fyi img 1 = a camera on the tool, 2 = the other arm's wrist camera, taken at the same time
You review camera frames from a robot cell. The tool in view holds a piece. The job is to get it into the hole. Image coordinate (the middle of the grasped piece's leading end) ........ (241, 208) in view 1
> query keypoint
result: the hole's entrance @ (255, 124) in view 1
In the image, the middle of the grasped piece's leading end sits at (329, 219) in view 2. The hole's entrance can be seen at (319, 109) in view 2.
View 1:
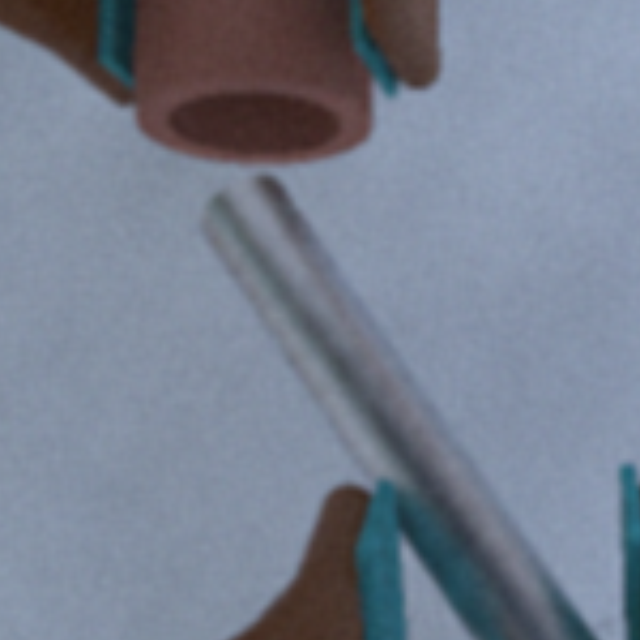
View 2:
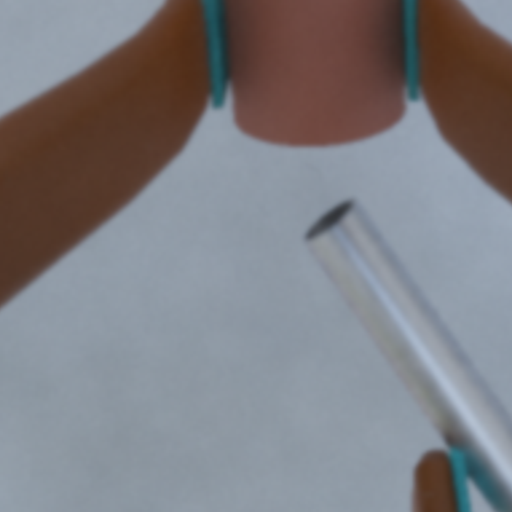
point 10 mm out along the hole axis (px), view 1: (256, 230)
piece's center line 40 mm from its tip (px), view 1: (492, 577)
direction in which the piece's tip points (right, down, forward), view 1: [-0.56, -0.76, 0.33]
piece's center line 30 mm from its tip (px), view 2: (476, 427)
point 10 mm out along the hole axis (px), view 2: (324, 184)
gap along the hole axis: 0.0105 m
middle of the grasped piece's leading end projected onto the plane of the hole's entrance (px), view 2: (325, 135)
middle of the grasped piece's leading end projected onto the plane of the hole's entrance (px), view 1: (241, 92)

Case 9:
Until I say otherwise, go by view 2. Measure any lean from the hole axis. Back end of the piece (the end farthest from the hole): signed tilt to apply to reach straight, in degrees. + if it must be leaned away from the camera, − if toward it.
12°

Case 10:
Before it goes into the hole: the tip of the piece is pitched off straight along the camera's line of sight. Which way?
Away from the lens

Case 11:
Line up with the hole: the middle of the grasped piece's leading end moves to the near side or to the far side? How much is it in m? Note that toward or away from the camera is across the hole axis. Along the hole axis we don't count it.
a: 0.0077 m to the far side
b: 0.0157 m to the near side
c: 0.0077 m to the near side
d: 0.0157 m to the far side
a

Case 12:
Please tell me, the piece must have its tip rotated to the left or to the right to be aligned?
To the right.

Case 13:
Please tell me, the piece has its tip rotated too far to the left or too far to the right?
Too far to the left.
